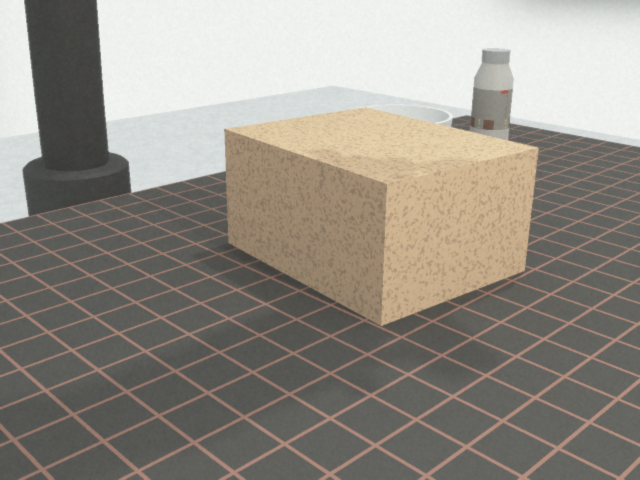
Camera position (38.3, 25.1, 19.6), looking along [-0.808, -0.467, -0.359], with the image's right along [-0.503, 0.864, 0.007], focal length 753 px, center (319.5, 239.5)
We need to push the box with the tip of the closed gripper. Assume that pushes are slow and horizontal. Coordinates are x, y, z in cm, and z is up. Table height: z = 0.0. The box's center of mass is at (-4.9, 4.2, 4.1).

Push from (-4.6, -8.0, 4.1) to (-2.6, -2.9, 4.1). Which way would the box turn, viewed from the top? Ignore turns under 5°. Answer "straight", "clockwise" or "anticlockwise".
anticlockwise
